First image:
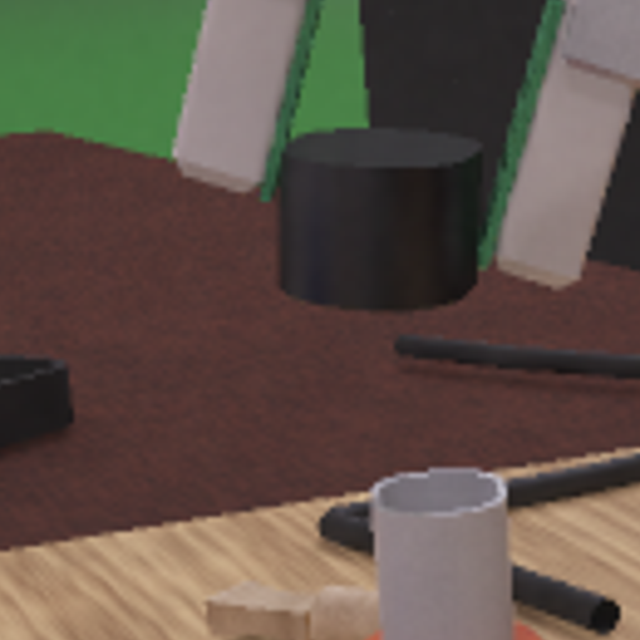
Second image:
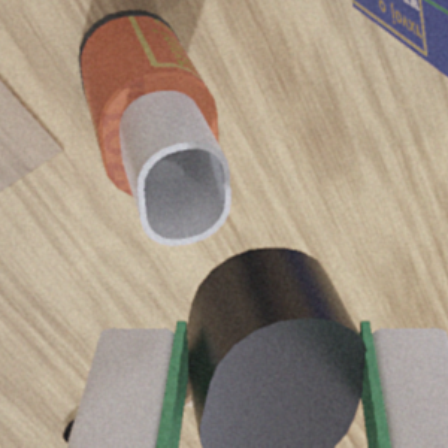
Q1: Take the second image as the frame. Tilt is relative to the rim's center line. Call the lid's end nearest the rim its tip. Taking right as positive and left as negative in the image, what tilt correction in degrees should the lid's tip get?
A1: -3.8°
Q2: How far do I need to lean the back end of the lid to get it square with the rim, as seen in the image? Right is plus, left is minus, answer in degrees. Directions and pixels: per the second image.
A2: 3.8°
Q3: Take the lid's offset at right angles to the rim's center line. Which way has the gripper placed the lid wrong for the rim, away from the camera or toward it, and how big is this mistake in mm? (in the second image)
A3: Away from the camera, 9.9 mm.
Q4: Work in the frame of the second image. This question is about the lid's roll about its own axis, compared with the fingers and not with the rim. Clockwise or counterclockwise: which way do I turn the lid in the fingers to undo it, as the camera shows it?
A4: counterclockwise
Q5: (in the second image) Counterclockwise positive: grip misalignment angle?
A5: -12.7°
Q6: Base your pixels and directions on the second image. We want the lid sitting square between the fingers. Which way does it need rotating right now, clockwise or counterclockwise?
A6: It needs rotating counterclockwise, by 12.7°.
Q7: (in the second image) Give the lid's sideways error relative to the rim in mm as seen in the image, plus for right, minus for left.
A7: +2.4 mm
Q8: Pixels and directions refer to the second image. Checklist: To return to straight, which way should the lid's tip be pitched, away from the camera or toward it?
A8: The tip should be pitched 4.9° toward the camera.
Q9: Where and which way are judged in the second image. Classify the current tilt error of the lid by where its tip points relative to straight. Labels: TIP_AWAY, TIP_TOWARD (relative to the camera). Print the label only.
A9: TIP_AWAY
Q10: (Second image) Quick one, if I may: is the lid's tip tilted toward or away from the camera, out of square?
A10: Away
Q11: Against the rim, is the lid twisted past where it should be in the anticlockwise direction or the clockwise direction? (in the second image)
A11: clockwise
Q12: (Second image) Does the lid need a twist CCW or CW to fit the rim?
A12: It needs a 13.8° twist CCW.
